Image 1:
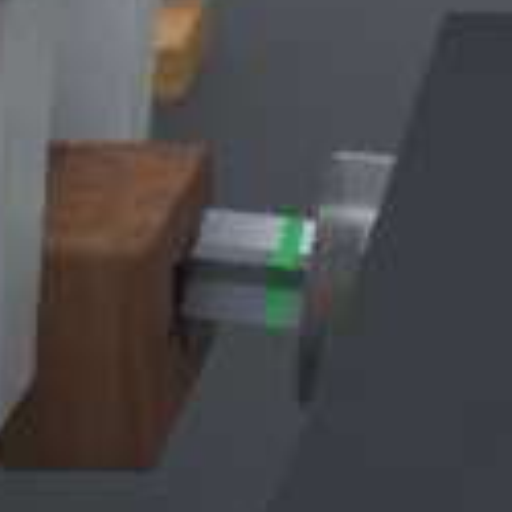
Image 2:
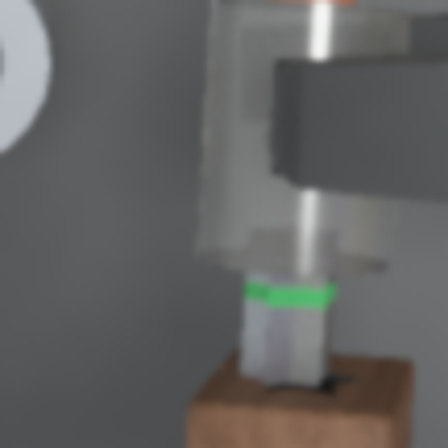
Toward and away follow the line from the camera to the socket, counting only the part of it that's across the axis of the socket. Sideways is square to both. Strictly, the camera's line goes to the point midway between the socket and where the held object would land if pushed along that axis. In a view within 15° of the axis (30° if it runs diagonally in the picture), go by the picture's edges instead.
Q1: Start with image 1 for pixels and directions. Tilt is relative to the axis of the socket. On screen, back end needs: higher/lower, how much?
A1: Higher, 5.5°
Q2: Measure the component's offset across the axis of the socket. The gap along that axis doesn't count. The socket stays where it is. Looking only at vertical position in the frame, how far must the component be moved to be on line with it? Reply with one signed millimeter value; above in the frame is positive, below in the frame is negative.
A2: -2.7 mm
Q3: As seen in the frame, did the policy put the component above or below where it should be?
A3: Above
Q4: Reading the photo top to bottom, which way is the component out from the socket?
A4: Toward the top
